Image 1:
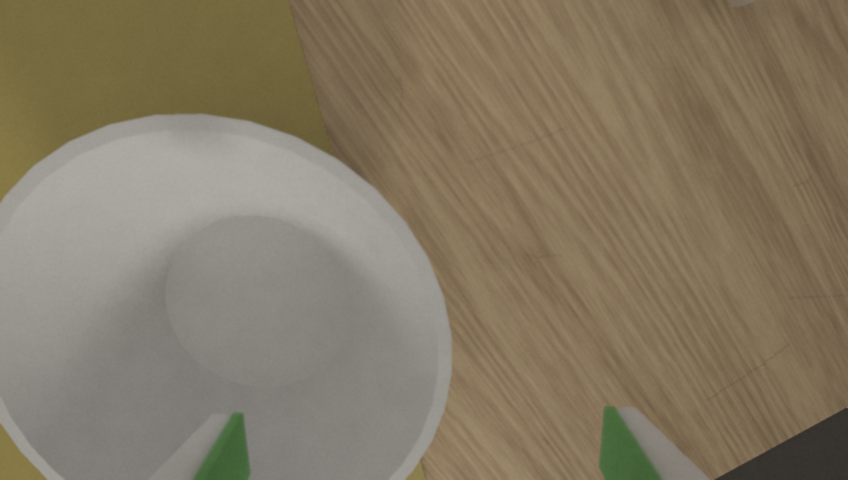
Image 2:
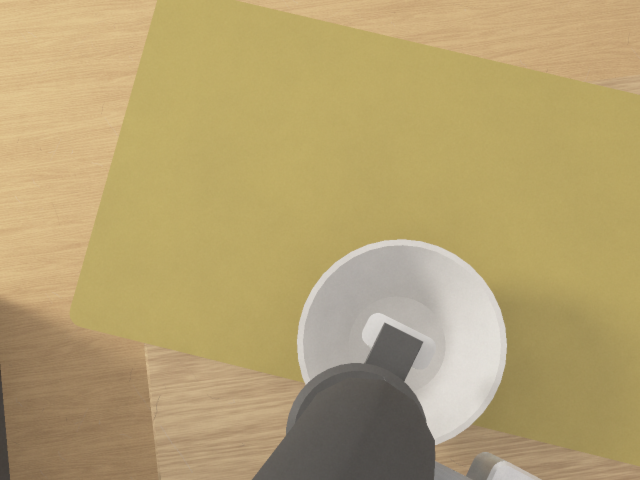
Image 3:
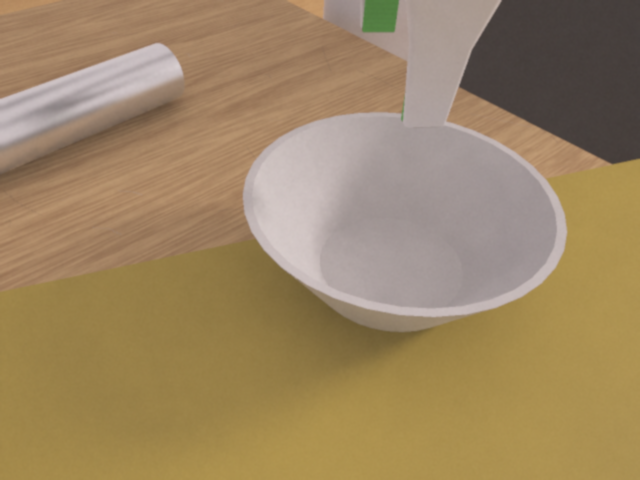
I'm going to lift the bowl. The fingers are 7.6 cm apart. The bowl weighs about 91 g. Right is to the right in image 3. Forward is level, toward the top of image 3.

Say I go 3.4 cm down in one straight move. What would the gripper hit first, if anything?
Nothing
